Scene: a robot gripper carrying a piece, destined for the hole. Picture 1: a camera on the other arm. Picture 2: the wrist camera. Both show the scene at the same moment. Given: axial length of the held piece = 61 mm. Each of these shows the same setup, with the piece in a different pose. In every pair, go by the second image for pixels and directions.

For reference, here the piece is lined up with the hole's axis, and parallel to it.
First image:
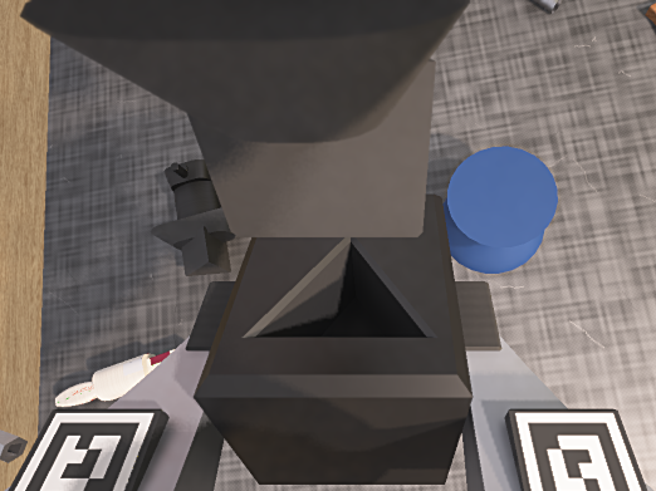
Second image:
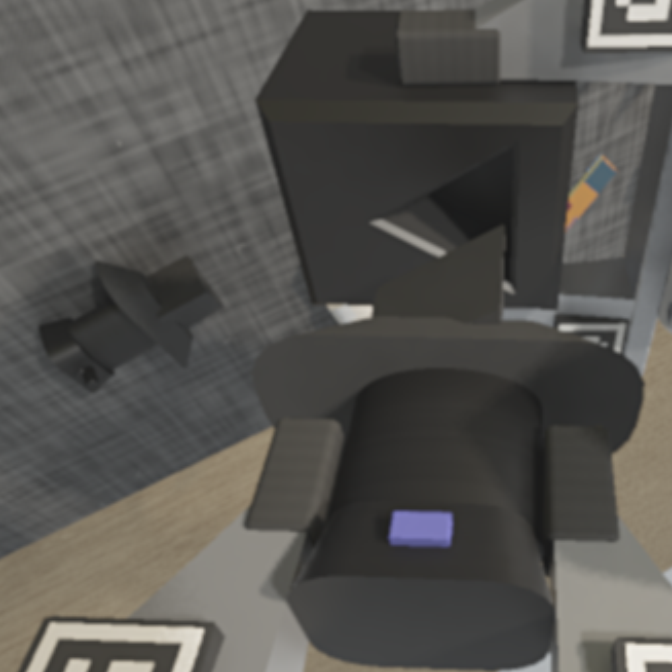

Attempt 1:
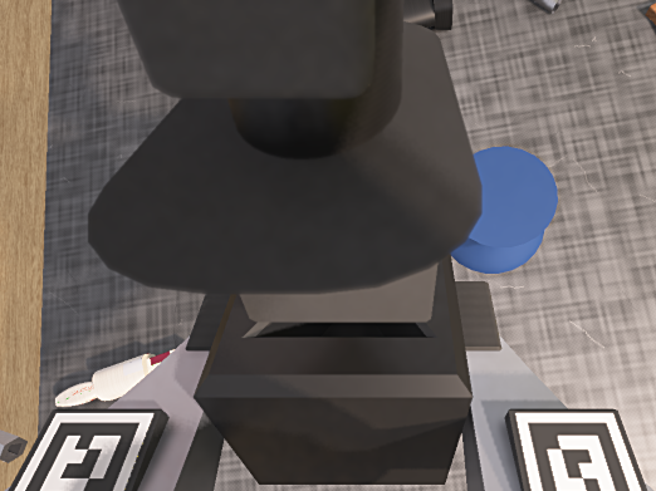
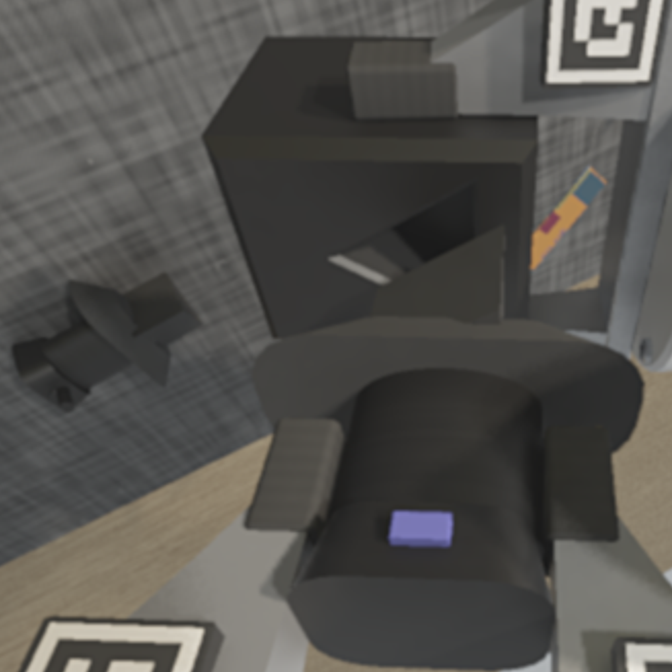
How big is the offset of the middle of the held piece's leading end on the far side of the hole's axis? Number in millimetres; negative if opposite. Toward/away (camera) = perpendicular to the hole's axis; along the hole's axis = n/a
-2
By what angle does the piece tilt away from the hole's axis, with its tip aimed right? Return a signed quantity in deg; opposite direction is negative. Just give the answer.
0
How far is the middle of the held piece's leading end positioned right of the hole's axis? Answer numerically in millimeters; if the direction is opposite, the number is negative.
6
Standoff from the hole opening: 9 mm

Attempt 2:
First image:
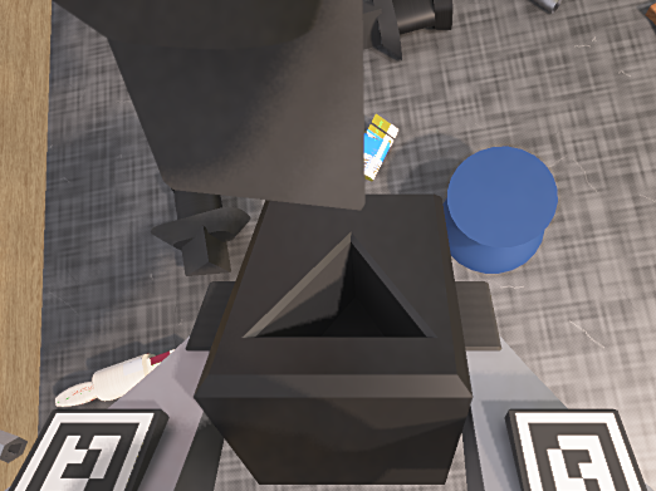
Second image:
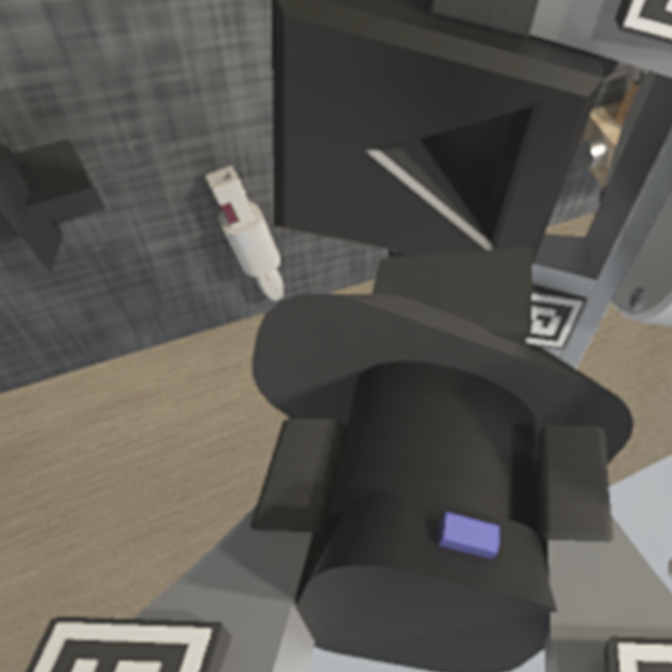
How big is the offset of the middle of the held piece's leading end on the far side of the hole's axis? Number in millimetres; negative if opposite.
6
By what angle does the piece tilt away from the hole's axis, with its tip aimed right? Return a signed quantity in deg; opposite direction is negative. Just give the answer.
3
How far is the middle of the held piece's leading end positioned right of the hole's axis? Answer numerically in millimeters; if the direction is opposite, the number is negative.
-1
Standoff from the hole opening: 24 mm
